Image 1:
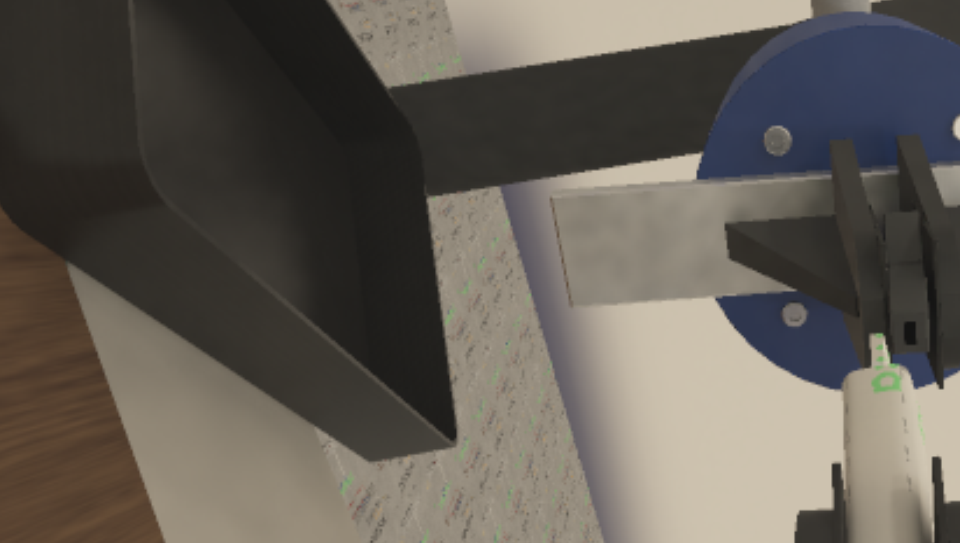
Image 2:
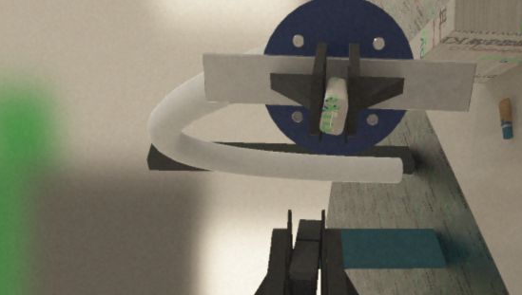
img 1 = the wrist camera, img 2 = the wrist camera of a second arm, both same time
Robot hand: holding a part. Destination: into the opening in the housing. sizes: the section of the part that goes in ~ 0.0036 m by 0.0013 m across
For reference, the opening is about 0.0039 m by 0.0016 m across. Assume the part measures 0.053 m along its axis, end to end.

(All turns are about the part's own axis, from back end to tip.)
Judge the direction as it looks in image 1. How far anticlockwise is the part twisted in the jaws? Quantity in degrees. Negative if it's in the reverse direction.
9
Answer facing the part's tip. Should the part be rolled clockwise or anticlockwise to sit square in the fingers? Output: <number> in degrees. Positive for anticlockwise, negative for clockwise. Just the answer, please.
9
